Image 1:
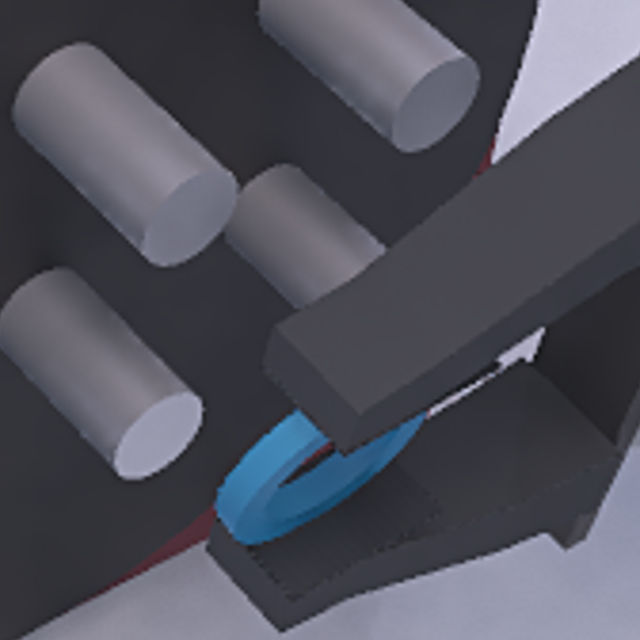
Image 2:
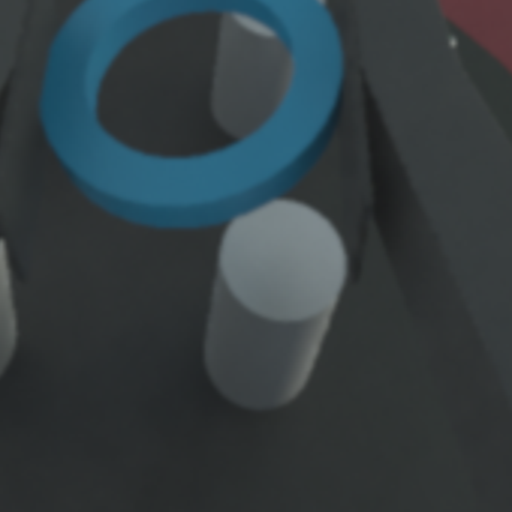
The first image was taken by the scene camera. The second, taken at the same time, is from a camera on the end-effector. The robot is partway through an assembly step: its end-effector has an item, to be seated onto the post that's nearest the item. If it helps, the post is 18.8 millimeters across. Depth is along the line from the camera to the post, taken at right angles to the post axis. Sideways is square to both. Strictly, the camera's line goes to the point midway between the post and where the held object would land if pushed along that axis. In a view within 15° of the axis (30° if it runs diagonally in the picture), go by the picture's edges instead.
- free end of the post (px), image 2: (283, 258)
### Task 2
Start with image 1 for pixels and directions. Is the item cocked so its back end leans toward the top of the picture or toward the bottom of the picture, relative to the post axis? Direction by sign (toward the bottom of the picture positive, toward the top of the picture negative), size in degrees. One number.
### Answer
7
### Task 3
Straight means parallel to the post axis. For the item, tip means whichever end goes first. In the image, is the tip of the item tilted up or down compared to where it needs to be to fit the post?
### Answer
up
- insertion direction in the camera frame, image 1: [-0.58, -0.61, 0.54]
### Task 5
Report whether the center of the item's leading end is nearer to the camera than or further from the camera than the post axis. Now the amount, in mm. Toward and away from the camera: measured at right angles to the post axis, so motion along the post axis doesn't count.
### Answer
11 mm further
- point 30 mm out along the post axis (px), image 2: (312, 150)
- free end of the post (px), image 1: (191, 218)
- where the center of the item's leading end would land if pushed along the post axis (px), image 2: (180, 233)
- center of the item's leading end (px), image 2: (196, 90)
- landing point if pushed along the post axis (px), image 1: (165, 295)
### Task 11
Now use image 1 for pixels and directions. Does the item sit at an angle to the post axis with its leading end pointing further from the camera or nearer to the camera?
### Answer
nearer
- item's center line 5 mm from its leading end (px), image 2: (189, 66)
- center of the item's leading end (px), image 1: (312, 441)
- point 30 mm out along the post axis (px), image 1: (311, 334)
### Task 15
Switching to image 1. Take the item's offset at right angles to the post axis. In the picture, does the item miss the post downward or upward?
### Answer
It misses downward in the picture.
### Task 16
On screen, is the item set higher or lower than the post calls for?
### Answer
lower
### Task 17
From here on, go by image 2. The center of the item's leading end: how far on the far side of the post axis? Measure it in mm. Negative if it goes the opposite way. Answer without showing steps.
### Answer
0
